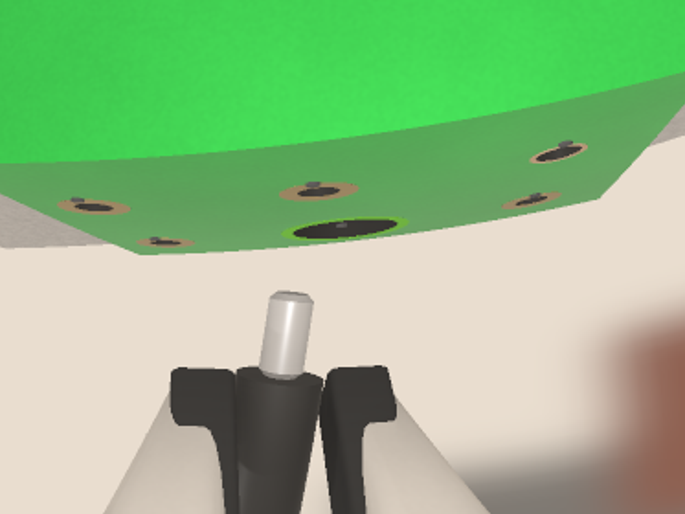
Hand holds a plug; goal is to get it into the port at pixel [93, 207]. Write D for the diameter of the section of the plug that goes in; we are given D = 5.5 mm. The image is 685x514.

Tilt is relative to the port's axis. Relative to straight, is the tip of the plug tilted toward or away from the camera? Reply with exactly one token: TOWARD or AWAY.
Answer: TOWARD
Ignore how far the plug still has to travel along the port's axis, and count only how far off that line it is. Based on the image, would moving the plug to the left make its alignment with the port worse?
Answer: No
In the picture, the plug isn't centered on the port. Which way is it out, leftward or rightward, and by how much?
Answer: Rightward, 26.8 mm
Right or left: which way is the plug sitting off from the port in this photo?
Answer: right
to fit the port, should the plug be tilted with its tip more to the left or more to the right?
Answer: left
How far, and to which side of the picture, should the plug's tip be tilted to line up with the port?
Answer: 8° to the left
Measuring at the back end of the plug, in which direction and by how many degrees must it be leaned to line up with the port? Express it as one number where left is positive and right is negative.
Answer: -8°
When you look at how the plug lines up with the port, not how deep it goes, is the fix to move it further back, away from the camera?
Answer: Yes
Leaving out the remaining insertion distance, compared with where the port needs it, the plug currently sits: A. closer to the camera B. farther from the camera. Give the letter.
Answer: A
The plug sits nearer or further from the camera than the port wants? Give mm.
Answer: Nearer, 18.7 mm.
